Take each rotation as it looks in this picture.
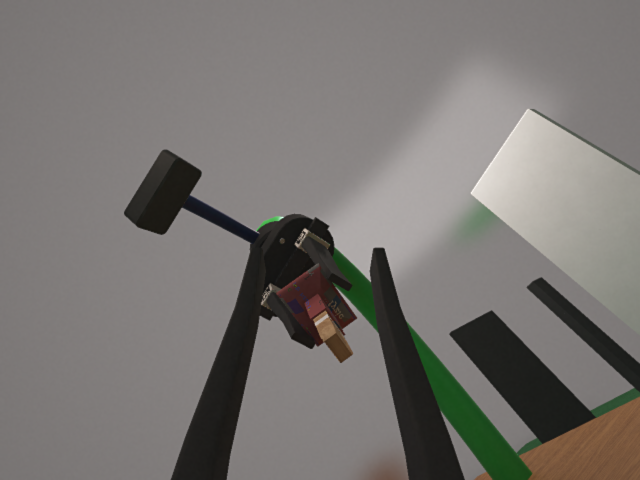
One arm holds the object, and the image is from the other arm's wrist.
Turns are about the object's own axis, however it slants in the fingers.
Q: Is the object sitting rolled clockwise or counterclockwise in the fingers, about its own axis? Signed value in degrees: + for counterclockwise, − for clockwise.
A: -22.4
